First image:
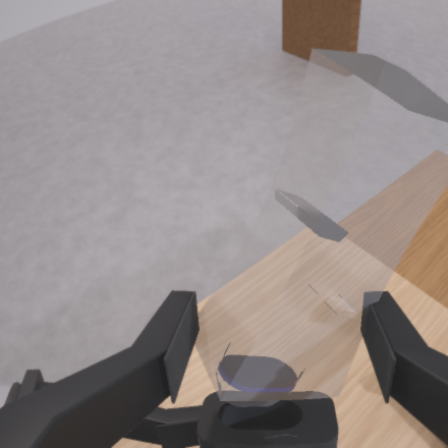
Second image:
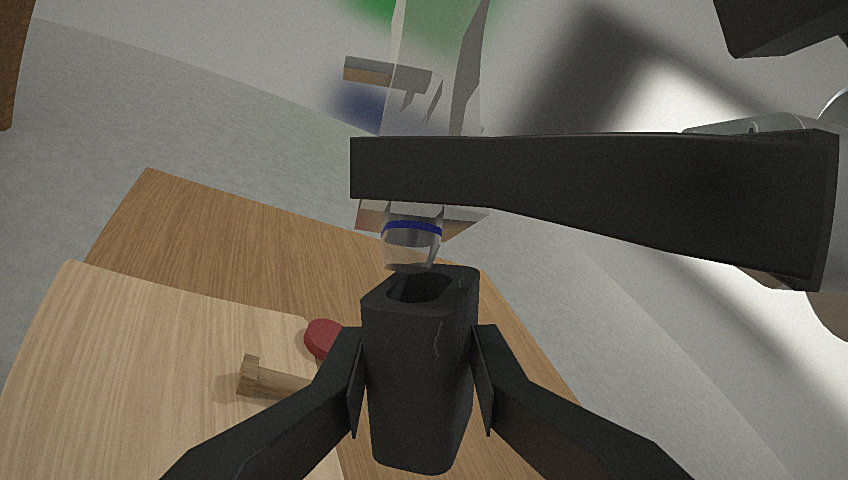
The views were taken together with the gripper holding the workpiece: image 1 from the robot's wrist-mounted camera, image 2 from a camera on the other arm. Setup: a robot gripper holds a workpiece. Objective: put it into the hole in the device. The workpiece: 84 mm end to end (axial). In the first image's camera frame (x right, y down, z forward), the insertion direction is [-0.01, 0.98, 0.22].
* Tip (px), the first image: (247, 394)
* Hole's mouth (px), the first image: (260, 413)
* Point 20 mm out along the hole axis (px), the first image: (258, 353)
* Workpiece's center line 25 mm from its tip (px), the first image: (287, 321)
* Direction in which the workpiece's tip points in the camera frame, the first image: [-0.42, 0.89, 0.17]
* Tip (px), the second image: (405, 268)
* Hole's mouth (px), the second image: (420, 285)
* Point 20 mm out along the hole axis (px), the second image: (420, 201)
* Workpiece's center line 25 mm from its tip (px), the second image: (417, 166)
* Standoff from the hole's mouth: 4.9 mm
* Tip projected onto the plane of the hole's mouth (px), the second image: (406, 289)
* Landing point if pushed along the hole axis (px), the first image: (248, 407)
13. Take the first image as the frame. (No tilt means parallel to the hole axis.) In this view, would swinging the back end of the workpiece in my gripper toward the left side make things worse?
No
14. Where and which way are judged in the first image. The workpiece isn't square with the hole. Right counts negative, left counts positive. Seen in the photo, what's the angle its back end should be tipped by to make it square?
24°
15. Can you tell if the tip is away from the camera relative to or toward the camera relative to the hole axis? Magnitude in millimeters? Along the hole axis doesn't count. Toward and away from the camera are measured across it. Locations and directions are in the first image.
2.7 mm away
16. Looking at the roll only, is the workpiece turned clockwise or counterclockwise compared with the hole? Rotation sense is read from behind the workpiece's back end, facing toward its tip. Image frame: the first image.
Counterclockwise
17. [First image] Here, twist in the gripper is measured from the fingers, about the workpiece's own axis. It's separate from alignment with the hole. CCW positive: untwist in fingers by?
-29°
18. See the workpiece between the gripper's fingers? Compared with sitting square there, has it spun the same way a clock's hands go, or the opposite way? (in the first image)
It has spun the opposite way to a clock's hands, by 29°.
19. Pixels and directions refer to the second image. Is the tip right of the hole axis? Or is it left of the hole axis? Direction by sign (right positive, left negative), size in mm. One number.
-3.4
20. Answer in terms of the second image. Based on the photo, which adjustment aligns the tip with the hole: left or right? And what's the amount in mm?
3.4 mm right
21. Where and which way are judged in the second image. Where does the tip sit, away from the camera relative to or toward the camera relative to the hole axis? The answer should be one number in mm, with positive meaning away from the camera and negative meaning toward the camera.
-2.2
